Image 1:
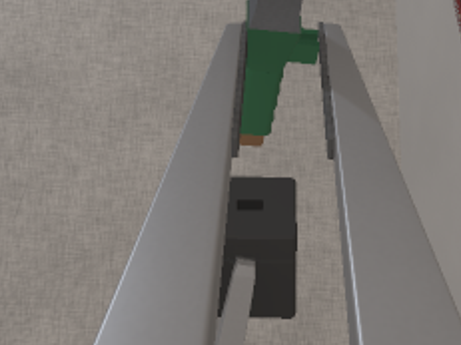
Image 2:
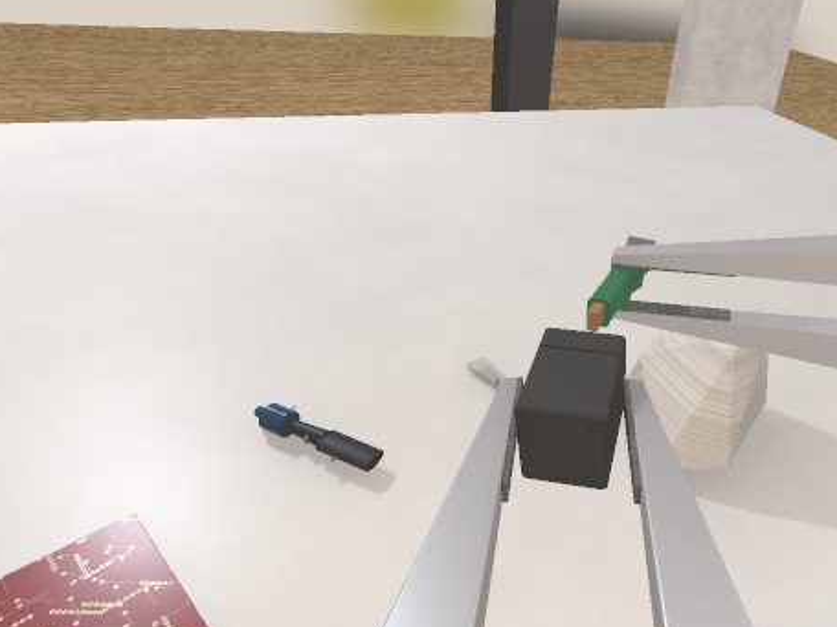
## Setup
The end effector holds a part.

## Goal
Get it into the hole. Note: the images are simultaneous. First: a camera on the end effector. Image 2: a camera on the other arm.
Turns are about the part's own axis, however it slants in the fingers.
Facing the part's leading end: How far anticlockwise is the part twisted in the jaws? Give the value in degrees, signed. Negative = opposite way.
-3
